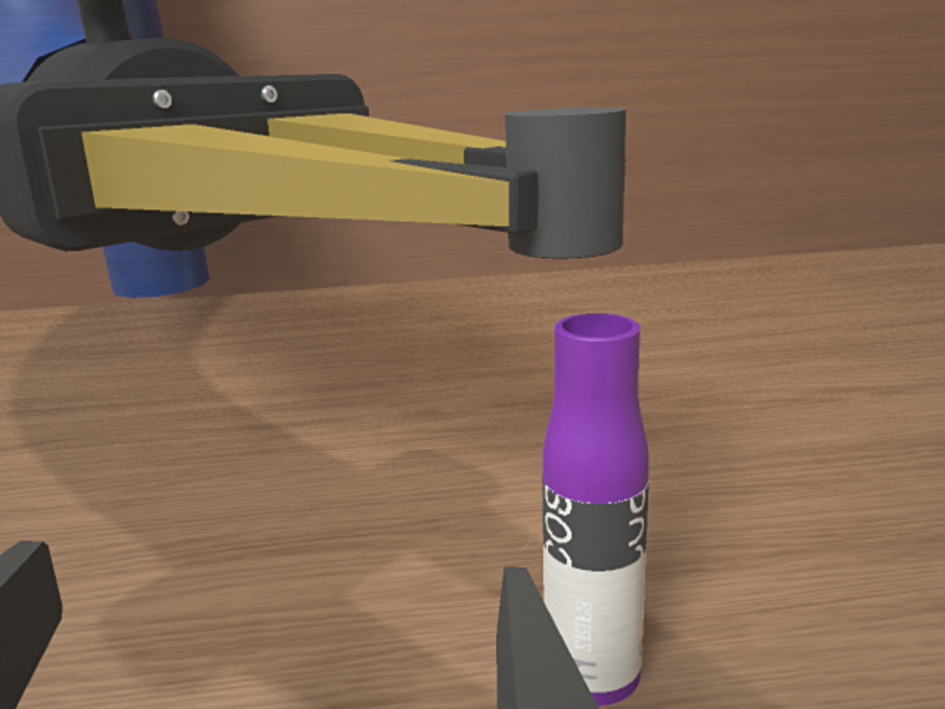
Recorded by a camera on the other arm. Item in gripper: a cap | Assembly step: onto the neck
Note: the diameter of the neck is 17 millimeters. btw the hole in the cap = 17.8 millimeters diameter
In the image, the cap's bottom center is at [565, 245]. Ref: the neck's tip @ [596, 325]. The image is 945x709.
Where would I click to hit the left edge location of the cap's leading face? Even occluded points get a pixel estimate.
[508, 246]
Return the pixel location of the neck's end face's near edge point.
[597, 339]
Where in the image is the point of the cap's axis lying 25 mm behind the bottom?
[565, 114]
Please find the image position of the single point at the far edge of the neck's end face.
[596, 312]
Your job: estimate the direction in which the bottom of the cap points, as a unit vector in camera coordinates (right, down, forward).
[0.04, 0.94, 0.35]
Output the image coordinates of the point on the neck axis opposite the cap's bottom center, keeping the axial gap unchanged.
[597, 249]
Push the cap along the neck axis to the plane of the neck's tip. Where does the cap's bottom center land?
[565, 320]
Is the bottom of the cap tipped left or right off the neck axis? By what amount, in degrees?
0°
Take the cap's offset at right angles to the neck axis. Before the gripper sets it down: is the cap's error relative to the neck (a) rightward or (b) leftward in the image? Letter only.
b
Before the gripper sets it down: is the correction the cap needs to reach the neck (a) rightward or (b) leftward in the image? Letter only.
a
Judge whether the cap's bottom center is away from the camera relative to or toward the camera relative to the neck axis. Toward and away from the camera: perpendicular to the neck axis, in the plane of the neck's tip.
away
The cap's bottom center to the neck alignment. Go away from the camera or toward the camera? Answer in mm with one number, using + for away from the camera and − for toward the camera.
-3.3
